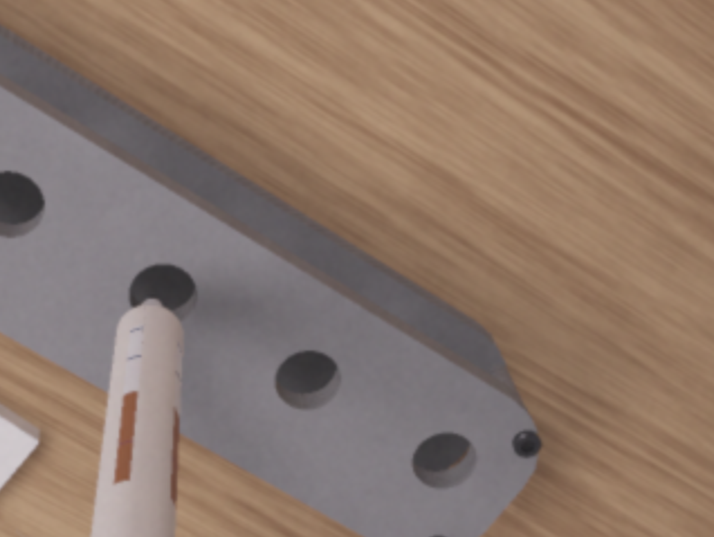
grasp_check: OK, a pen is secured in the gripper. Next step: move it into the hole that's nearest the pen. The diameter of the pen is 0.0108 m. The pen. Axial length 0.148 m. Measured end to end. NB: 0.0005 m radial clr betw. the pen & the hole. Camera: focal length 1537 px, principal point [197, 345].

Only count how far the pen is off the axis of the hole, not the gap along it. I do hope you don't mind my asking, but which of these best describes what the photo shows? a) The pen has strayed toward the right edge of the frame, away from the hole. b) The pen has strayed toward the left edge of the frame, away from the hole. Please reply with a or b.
b

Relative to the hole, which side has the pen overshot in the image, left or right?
Left

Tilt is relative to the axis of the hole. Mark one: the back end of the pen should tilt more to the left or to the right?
right

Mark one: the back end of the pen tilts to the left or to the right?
left

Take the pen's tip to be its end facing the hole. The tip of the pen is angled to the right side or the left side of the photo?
It is angled to the right side.
